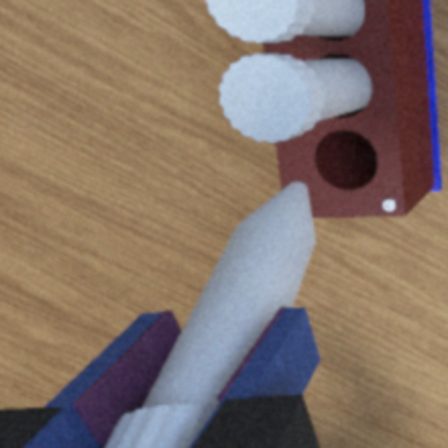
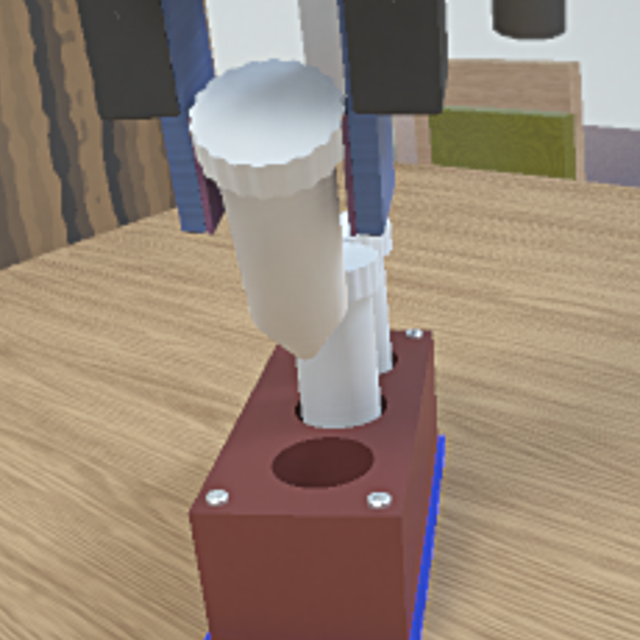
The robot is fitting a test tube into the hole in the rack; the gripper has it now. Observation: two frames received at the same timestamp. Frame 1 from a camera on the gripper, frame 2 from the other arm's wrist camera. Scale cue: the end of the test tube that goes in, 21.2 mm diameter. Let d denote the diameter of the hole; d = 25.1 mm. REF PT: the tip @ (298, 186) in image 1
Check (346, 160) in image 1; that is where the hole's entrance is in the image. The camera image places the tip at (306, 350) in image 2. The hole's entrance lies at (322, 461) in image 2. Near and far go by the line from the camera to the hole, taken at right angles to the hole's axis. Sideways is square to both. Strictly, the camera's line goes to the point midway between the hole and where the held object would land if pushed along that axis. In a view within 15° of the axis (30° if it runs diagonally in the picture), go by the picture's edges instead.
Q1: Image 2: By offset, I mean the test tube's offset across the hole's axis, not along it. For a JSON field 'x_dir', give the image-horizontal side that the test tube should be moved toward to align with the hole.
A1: right

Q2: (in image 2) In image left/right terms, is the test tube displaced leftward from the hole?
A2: Yes

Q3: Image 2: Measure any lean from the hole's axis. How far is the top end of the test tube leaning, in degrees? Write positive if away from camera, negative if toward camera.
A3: -34.5°

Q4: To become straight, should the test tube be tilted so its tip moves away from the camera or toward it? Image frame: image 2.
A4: It should be tilted so its tip moves toward the camera.
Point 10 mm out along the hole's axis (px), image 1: (333, 167)
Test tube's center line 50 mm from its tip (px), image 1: (230, 342)
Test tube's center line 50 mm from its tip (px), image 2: (282, 206)
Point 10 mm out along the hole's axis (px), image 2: (319, 425)
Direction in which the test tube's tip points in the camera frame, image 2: [0.16, 0.54, 0.83]
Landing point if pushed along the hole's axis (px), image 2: (318, 464)
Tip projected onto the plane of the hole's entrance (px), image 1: (344, 163)
